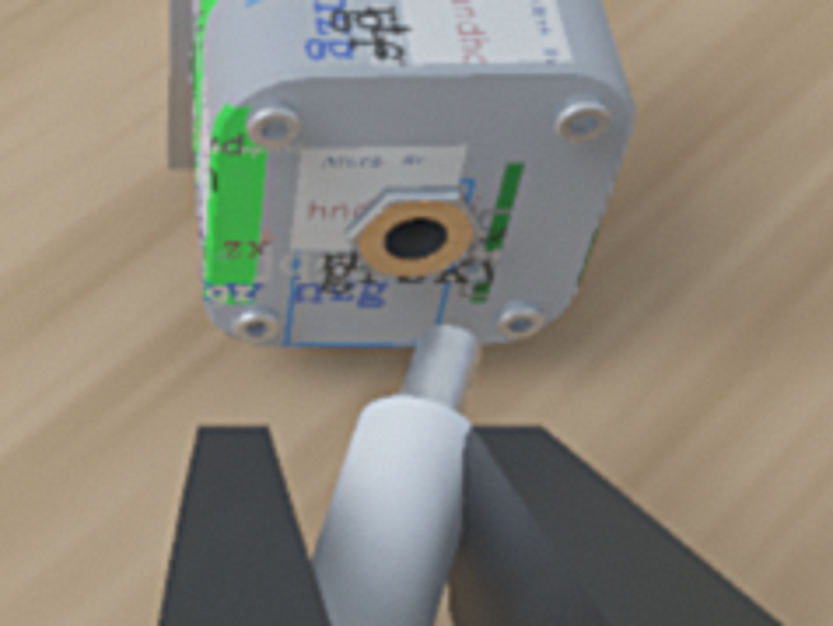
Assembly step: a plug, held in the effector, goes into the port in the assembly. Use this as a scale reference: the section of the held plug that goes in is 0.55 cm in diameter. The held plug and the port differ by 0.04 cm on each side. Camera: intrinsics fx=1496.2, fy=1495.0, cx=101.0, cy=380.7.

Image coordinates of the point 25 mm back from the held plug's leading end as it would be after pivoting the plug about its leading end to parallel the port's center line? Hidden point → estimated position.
(498, 590)
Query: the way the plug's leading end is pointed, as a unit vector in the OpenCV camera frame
[0.36, -0.76, 0.53]
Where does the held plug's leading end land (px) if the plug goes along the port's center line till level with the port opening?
(429, 212)
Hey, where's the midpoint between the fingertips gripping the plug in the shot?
(358, 512)
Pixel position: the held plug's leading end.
(452, 339)
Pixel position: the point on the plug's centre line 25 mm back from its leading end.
(376, 576)
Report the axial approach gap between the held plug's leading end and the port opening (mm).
15 mm
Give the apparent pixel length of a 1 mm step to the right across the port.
10.7
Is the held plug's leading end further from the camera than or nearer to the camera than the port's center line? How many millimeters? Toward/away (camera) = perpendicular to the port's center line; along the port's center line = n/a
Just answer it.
Nearer, 3 mm
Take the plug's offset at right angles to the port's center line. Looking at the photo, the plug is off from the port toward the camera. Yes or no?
Yes
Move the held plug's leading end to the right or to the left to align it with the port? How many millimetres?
Left, 2 mm
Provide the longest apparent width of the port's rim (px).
66 px
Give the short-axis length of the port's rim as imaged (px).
43 px
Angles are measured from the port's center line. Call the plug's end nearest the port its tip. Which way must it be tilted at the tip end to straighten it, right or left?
left
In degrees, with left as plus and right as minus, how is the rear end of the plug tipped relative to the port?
+21°
